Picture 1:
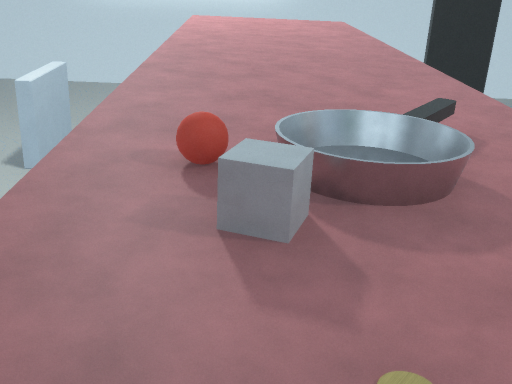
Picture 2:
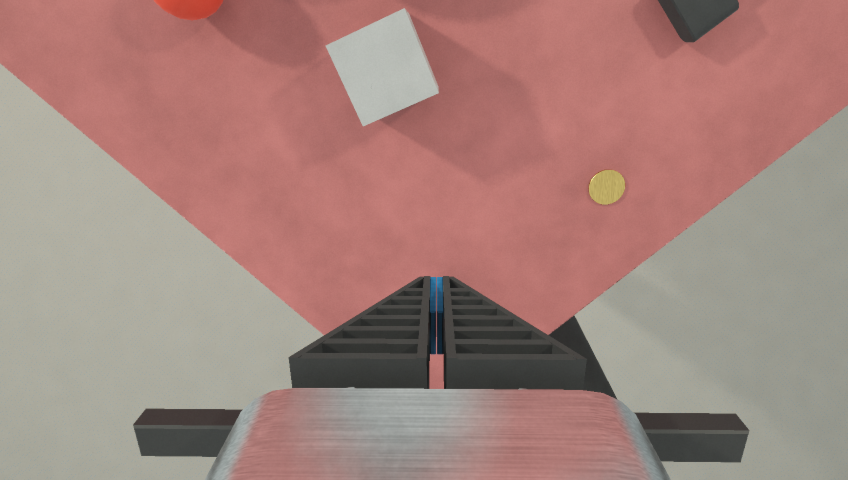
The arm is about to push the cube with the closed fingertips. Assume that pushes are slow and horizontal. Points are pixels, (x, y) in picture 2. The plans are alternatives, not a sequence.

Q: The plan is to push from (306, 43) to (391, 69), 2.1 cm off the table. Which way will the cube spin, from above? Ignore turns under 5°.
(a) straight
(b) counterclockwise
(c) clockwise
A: c

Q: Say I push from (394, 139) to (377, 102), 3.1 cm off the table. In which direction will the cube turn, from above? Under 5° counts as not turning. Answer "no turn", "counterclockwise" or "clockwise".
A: clockwise

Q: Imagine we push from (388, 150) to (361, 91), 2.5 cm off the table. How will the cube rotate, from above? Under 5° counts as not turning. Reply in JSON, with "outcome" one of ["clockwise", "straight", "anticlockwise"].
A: {"outcome": "clockwise"}

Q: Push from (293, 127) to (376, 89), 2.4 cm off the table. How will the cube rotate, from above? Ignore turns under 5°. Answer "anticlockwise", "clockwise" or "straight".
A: anticlockwise

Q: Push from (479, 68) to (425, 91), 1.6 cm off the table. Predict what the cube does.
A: It slides, and turns clockwise by about 30° (seen from above).
